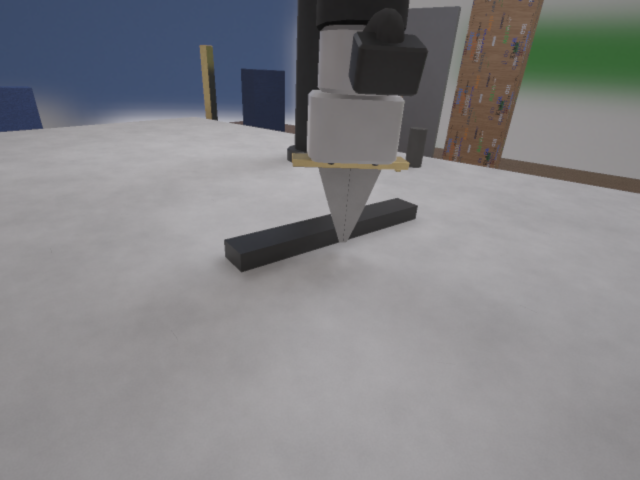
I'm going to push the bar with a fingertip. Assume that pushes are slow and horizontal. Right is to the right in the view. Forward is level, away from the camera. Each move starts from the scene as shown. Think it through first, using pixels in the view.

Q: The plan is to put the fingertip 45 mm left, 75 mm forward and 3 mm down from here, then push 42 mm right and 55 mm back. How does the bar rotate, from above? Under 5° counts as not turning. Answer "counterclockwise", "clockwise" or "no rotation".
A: Center of mass: (334, 227)
Path: (297, 211) to (338, 234)
Looking along the push, its line passes 6 mm right of the center of mass.
Pushing on the right turns it counterclockwise.
Answer: counterclockwise

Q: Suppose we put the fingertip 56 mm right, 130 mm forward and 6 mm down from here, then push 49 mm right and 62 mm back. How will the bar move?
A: Center of mass: (334, 227)
Path: (381, 201) to (435, 222)
Looking along the push, its line passes 108 mm left of the center of mass.
Pushing on the left turns it clockwise.
Answer: It slides, and turns clockwise by about 20° (seen from above).
